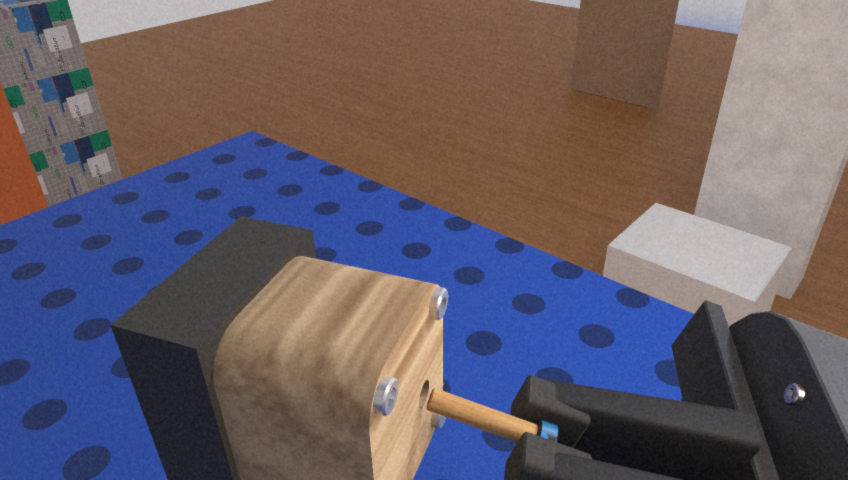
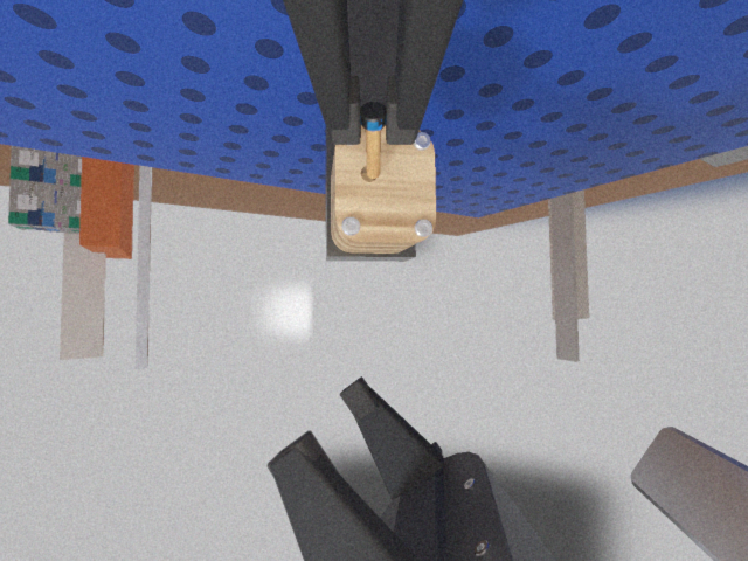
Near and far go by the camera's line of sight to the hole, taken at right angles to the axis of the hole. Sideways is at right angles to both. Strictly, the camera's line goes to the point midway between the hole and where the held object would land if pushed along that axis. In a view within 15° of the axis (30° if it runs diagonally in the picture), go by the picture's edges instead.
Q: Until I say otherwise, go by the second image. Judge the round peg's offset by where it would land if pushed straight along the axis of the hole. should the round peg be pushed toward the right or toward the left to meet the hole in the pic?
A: toward the left
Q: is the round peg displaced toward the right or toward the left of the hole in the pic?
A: toward the right
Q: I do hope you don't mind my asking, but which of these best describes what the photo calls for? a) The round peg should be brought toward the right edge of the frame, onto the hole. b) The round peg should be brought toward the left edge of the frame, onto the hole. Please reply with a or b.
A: b
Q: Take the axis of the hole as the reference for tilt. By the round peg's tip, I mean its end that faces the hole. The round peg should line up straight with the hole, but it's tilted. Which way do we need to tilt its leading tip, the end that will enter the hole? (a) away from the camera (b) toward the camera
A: a
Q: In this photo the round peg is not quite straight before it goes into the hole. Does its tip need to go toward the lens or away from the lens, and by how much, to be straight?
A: Away from the lens, 12.6°
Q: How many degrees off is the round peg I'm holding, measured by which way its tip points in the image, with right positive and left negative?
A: 16.2°
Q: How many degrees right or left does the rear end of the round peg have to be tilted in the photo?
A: 16.2° right.
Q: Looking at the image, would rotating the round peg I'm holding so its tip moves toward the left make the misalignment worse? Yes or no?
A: No
